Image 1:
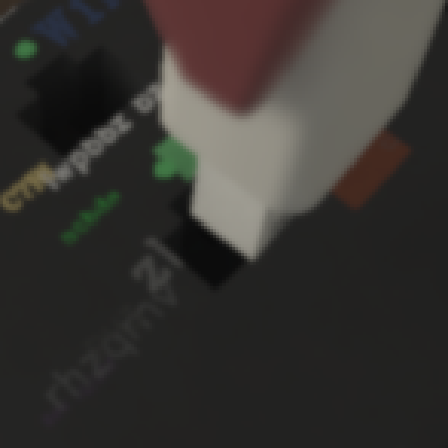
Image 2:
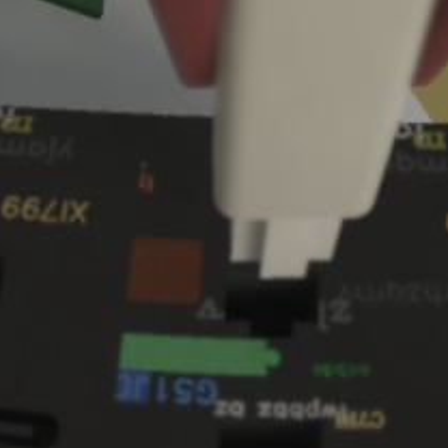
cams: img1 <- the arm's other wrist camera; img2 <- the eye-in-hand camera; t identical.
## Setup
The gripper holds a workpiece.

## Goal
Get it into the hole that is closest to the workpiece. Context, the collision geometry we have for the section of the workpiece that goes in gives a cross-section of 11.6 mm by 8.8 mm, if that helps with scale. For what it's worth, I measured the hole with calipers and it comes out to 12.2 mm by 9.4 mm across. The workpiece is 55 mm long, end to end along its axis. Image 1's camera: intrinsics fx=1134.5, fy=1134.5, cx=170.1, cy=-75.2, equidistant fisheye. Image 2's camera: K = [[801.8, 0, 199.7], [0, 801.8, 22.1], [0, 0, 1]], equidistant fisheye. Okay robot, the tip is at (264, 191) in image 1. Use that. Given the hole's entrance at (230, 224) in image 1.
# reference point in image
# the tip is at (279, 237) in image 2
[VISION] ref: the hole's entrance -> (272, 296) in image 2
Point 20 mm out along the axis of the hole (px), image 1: (248, 116)
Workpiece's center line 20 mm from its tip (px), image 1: (295, 66)
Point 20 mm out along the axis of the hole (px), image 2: (286, 220)
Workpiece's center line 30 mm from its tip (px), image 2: (306, 69)
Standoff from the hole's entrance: 11 mm
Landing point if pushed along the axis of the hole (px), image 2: (272, 276)
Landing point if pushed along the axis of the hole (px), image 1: (253, 244)
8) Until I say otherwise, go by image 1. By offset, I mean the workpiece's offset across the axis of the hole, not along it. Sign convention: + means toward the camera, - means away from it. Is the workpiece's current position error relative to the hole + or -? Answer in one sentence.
The error is +.
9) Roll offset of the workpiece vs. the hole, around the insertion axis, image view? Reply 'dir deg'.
ccw 3.0
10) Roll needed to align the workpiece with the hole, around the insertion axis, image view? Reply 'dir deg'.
cw 3.0
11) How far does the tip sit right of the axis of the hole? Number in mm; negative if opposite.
2
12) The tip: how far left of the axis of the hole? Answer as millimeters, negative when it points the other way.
-2
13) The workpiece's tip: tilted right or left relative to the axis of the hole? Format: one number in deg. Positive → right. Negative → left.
-1.1
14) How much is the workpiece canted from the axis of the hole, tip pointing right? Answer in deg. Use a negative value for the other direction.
-1.1
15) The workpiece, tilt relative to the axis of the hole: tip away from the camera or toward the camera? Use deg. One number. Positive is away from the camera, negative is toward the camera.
0.8
